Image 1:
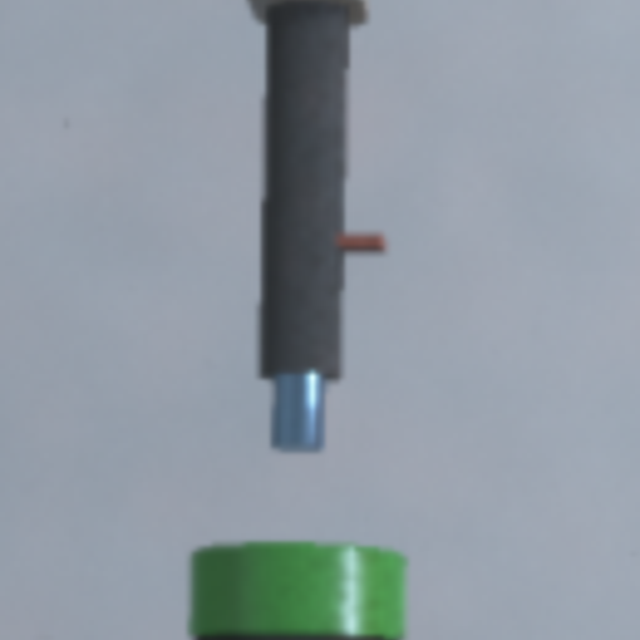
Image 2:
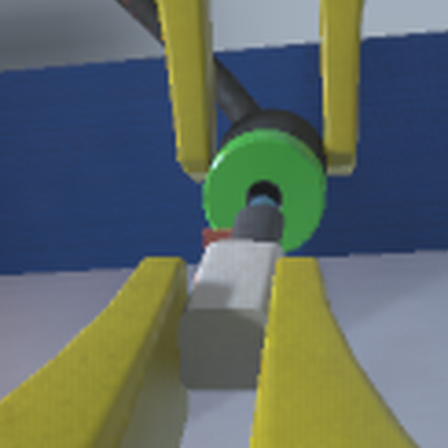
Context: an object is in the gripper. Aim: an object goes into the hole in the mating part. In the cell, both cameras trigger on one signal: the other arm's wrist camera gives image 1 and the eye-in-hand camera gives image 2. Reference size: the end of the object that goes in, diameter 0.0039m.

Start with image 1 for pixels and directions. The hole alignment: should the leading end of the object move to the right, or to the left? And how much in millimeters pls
0 mm

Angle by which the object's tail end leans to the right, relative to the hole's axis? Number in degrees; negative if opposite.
+0.4
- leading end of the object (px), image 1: x=297, y=449
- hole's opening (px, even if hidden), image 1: x=298, y=552
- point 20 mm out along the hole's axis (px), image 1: x=303, y=275
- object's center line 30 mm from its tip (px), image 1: x=307, y=36
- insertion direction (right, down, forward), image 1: [-0.01, 1.00, -0.05]
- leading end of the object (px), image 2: x=262, y=211
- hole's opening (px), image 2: x=264, y=198
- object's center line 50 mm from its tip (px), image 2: x=231, y=325
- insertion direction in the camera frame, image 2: [0.00, -0.21, 0.98]
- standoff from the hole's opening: 7 mm
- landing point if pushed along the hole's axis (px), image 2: x=265, y=198
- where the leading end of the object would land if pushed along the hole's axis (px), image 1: x=296, y=552
